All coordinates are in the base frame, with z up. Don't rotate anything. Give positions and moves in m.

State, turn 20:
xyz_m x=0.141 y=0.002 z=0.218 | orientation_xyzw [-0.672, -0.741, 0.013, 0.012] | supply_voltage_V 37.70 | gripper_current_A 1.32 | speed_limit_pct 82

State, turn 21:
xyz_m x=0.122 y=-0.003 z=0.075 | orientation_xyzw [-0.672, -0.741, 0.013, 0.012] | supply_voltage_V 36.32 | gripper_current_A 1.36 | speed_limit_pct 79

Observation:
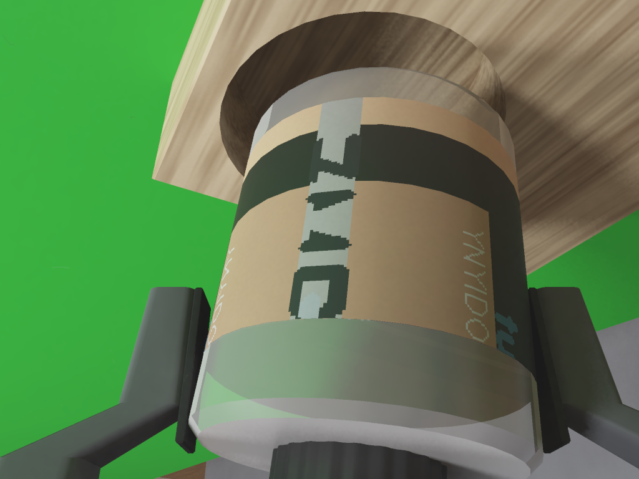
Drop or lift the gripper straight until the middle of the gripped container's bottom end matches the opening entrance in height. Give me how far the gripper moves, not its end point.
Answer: x=0.000 y=0.000 z=-0.004
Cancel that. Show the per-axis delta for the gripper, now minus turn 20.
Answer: x=-0.019 y=-0.005 z=-0.143
